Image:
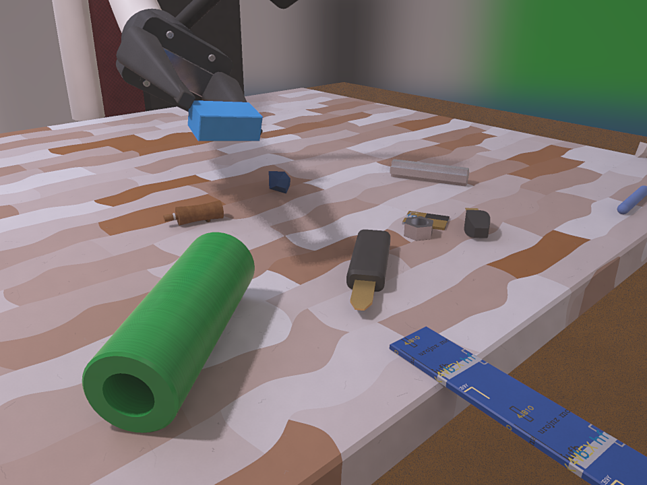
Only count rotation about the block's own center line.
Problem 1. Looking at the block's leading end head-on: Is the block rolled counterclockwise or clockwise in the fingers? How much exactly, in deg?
counterclockwise, 24 degrees
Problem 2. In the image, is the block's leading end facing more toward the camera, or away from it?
toward
